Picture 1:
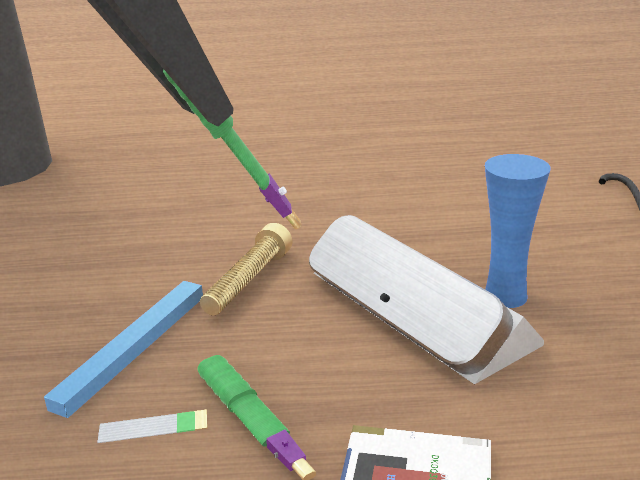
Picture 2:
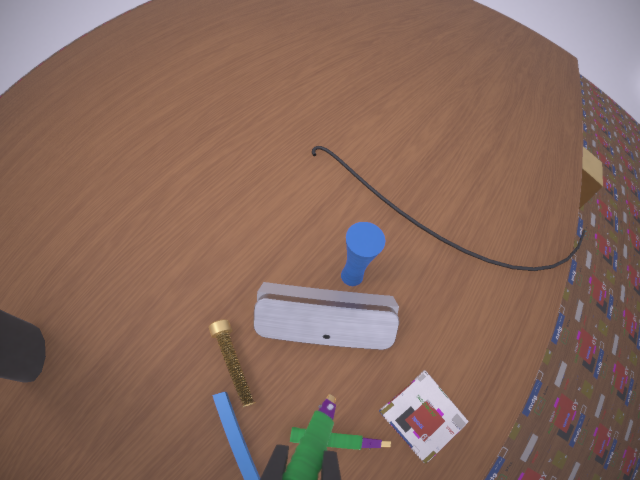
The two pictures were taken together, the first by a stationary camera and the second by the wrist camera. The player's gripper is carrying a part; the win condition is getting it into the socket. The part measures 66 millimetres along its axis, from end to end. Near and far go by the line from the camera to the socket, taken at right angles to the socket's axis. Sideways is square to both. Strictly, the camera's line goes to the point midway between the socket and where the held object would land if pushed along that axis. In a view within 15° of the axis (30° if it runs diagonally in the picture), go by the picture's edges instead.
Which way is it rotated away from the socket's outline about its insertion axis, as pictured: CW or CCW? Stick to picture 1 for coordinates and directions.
CW
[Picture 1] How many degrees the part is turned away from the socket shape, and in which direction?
28° clockwise
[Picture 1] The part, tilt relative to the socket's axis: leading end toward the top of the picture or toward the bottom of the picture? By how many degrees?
9 deg down
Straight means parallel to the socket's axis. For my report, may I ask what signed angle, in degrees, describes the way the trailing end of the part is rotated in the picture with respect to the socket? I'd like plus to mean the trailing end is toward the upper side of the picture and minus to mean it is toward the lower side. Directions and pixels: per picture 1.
+9°
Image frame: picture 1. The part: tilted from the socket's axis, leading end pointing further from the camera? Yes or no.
no
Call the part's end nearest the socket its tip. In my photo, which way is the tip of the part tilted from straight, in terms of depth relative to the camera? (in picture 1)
Toward the camera
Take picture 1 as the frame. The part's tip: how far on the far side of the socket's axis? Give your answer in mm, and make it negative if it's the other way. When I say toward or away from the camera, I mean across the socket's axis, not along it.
-3.5
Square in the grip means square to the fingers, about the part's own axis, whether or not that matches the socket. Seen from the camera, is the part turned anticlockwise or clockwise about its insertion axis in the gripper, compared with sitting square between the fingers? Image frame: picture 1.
Clockwise
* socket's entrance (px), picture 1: [384, 297]
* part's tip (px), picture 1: [297, 224]
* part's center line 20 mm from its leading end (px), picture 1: [263, 180]
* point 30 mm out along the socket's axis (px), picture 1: [344, 261]
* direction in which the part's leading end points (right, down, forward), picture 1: [0.52, 0.69, 0.51]
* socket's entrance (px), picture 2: [326, 336]
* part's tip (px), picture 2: [331, 397]
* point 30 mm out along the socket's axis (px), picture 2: [325, 361]
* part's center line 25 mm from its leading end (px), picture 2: [321, 423]
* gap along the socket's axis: 61.3 mm
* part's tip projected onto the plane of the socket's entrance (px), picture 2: [331, 339]
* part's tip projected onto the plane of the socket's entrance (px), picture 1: [387, 304]
